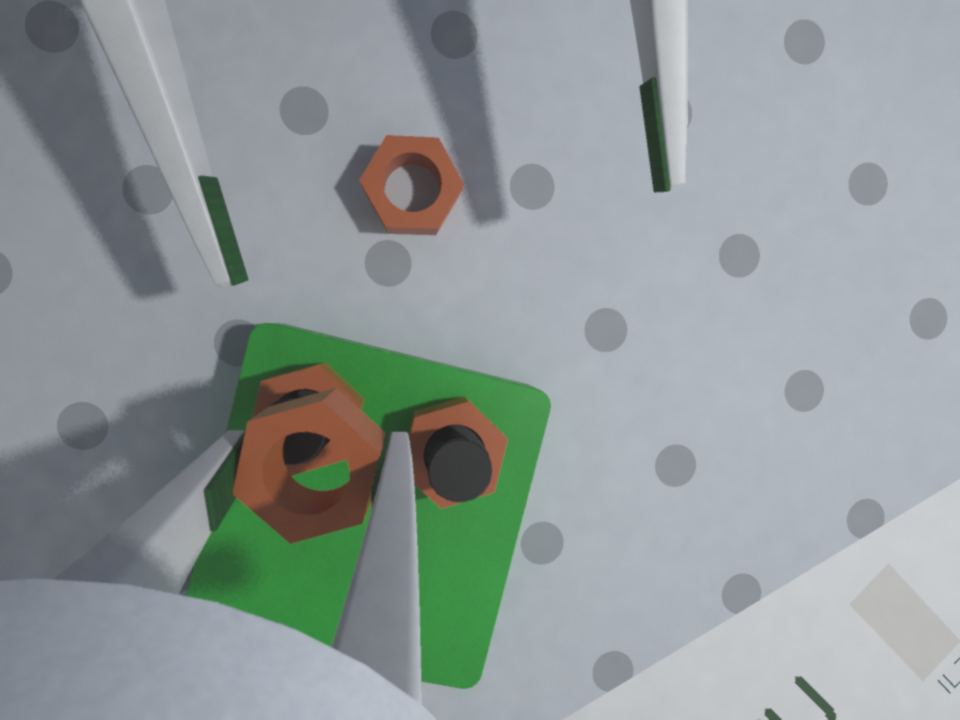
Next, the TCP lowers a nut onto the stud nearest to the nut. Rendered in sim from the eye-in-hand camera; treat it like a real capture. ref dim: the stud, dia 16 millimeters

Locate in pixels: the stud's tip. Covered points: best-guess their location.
(290, 432)
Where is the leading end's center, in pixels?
(321, 453)
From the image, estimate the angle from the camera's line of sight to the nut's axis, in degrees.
21
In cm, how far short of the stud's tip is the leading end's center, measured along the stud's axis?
Can't tell exactly from nearly end-on: roughly 0.00 to 1.30 cm. A side view would settle it.
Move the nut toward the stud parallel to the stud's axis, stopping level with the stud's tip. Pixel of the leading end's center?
(328, 444)
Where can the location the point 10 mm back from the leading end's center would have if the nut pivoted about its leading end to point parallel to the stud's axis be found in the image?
(314, 463)
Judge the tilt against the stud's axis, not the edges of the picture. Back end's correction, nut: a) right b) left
a
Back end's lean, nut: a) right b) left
b
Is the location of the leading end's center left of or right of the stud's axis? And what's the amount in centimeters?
0.83 cm right
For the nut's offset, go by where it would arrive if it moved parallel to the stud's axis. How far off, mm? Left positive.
-8.3 mm
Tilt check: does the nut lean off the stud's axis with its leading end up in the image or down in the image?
Up
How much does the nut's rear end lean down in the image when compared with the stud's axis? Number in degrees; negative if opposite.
5
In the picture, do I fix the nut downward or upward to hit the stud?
Fix it upward in the picture.
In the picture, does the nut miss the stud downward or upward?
It misses downward in the picture.
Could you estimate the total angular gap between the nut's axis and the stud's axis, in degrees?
7
